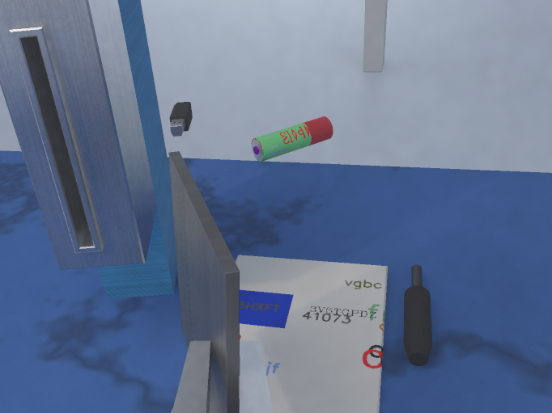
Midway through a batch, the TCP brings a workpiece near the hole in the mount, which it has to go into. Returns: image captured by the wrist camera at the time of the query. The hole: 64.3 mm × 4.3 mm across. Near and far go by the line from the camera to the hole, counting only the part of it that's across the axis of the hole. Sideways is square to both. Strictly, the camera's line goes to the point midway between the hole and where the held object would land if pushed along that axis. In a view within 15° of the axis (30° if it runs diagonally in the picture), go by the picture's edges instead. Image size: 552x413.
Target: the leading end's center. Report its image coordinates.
[180, 248]

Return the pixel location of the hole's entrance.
[60, 153]

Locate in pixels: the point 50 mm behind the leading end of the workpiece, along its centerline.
[222, 360]

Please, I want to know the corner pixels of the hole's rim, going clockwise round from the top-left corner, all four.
[19, 38], [36, 36], [93, 246], [80, 247]

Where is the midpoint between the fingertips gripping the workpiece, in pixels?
[225, 346]

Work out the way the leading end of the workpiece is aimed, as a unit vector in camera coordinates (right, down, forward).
[-0.27, -0.50, 0.82]

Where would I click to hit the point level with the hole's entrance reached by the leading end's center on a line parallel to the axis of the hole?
[181, 237]

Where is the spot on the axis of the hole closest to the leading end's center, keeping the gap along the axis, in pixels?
[55, 162]

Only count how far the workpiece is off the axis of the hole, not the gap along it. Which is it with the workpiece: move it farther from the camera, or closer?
Move it closer to the camera, 15 mm.

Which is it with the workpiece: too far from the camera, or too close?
Too far from the camera, 15 mm.

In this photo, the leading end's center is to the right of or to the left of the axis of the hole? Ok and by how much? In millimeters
right, 41 mm

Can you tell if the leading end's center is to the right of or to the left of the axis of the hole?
right

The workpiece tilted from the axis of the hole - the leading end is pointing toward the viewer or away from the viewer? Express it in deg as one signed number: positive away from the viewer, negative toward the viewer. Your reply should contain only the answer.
7

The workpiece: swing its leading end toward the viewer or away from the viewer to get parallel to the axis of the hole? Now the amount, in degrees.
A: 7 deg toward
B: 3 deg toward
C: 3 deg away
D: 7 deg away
A

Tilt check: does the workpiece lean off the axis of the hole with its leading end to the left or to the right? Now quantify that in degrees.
left, 14 deg

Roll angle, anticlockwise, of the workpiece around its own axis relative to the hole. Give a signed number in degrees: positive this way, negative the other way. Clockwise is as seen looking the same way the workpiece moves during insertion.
-5
